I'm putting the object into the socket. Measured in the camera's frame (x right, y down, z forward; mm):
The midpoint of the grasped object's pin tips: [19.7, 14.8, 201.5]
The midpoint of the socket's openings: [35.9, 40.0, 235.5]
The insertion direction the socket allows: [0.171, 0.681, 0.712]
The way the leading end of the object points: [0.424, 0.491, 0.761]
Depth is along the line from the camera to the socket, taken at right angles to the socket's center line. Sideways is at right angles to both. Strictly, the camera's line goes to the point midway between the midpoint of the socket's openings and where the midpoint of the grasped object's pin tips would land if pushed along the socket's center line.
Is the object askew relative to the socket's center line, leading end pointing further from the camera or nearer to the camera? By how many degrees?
10° further
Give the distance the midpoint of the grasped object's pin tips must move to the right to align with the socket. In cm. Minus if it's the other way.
0.90
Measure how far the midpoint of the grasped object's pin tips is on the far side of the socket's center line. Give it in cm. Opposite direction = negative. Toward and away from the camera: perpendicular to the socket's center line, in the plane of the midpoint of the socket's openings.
-0.51
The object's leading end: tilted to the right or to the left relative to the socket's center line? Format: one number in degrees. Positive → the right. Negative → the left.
16
